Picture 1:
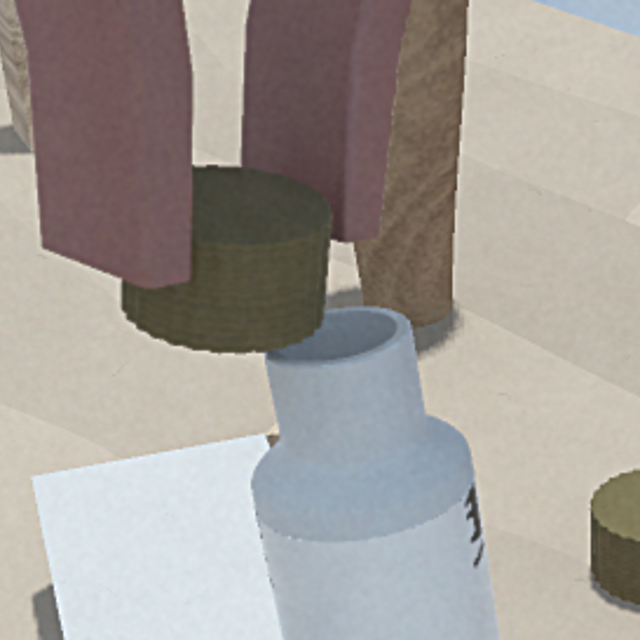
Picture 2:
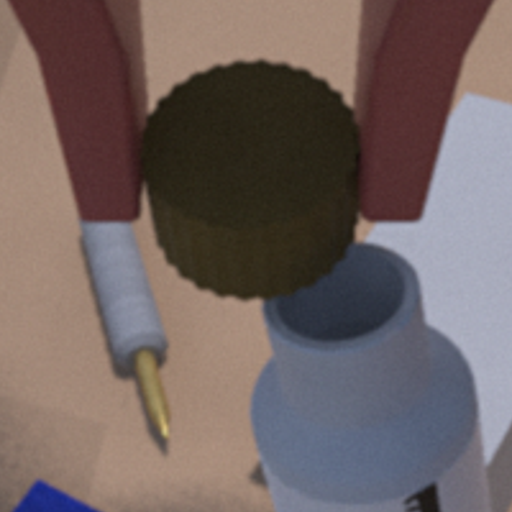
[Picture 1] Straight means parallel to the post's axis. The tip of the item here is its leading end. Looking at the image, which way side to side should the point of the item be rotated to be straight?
Right

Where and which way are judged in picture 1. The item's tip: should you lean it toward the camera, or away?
toward

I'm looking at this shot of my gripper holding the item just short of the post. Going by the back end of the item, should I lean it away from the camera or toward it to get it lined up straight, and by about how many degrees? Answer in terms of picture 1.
Away from the camera, 5°

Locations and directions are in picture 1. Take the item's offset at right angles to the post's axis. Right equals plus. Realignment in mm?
13.5 mm

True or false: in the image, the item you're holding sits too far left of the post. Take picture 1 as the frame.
True
